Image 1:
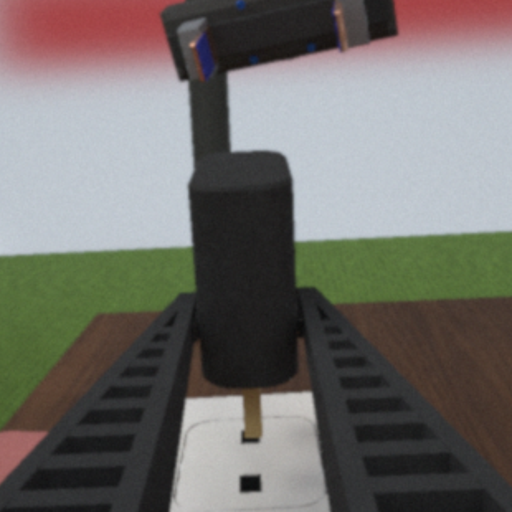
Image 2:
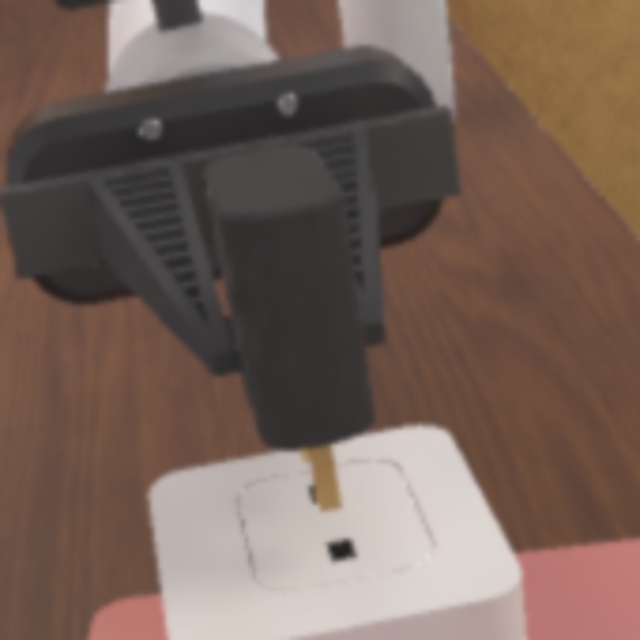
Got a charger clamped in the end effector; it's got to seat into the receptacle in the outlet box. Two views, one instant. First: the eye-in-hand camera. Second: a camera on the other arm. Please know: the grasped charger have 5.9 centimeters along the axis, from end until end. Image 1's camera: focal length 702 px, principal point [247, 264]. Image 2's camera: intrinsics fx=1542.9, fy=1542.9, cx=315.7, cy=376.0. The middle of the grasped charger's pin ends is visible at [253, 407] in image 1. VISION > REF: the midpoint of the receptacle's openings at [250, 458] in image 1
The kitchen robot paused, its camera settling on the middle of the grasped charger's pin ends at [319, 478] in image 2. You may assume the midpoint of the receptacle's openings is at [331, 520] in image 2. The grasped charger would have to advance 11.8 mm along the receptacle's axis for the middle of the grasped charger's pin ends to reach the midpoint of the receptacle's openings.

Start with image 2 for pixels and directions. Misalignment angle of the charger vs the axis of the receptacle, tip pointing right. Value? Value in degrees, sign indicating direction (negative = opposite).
1

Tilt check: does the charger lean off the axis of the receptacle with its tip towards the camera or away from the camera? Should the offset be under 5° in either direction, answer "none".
none

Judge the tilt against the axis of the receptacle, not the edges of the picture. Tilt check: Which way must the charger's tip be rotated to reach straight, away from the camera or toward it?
The tip must be rotated 4° away from the camera.

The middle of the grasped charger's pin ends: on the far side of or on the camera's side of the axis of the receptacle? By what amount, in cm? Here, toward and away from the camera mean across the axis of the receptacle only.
0.4 cm to the camera's side
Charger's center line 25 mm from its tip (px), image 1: [248, 311]
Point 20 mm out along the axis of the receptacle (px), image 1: [245, 382]
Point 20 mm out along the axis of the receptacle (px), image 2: [318, 430]
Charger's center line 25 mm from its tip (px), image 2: [299, 357]
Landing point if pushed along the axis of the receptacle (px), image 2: [327, 531]
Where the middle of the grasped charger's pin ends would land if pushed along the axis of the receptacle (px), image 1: [256, 450]
